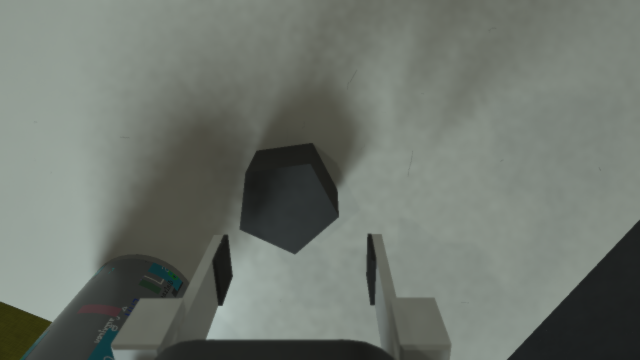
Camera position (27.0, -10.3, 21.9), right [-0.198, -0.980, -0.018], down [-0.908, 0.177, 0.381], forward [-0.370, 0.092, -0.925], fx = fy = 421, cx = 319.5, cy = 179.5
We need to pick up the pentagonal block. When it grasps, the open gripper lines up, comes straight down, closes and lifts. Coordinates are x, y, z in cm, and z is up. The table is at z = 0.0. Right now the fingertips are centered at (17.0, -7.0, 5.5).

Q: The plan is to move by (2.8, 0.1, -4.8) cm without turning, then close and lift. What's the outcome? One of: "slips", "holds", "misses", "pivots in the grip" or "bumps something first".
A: holds

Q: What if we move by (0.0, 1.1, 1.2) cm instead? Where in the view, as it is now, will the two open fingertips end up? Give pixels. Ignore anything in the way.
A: (201, 274) and (344, 273)

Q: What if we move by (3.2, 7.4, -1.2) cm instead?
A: (67, 208) and (197, 207)
